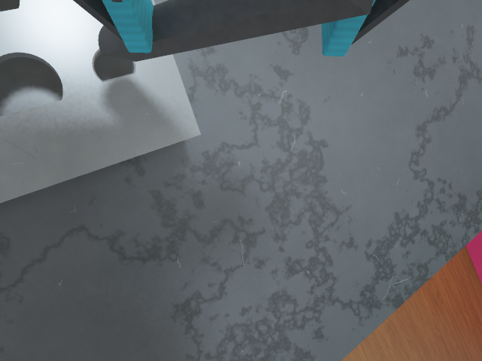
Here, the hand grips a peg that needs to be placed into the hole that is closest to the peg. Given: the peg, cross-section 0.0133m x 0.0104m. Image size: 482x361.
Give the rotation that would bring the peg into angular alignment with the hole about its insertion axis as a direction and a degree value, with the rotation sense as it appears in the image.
anticlockwise 19 deg

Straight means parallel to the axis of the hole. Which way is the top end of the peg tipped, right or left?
It's tipped right.

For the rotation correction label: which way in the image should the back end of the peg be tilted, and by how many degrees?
Left, 26°
